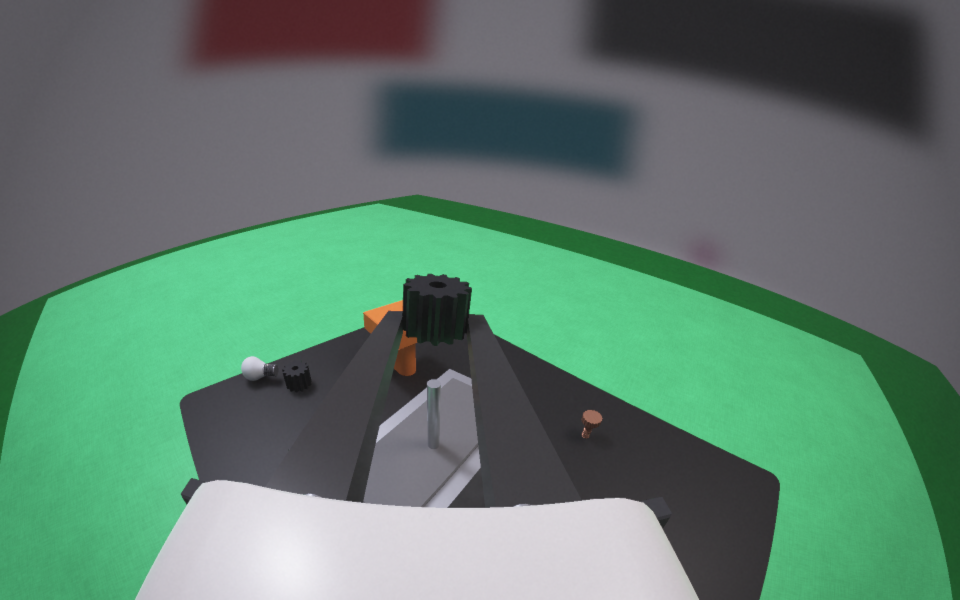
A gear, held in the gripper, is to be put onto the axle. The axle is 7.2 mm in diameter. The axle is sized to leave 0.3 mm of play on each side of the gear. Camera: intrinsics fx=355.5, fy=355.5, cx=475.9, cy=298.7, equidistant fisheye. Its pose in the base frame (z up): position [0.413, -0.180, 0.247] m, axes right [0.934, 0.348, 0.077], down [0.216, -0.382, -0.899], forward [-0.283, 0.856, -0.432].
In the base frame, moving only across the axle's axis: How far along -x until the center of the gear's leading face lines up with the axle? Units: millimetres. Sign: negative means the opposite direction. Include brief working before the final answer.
Move right ≈ 0.2 mm, along [0.90, 0.43, 0.00]
Move farther from the camera ≈ 4.0 mm, along [-0.43, 0.90, 0.00]
x: 0.2 × 0.9 + 4.0 × -0.43 = -1.5 mm
So: 1.5
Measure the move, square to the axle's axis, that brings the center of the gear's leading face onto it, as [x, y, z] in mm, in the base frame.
[-1.6, 3.7, 0.0]
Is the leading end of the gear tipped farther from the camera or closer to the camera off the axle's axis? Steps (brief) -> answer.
If it were straight, the gear would be seen about 59° from end-on
It's seen about 62° from end-on
Its top leans 62 - 59 = 3° farther from the camera, so its leading end points closer to the camera
So: closer
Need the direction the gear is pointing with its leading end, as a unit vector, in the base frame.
[-0.01, -0.07, -1.00]
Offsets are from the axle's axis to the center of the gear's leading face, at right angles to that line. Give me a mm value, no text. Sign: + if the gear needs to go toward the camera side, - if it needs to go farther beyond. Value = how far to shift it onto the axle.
-4.0
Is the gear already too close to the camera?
Yes
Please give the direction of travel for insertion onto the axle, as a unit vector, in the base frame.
[0.00, 0.00, -1.00]
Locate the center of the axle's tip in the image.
(433, 383)
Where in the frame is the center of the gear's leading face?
(434, 329)
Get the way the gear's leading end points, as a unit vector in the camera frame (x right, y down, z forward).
[-0.11, 0.92, 0.38]
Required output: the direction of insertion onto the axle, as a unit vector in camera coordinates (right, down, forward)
[-0.08, 0.90, 0.43]
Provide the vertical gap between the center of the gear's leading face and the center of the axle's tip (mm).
35.3 mm
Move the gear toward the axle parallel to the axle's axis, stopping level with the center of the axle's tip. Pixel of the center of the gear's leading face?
(433, 388)
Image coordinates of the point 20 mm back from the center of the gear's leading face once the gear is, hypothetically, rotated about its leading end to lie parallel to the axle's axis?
(435, 289)
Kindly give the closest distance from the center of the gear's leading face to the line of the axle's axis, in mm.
4.0 mm
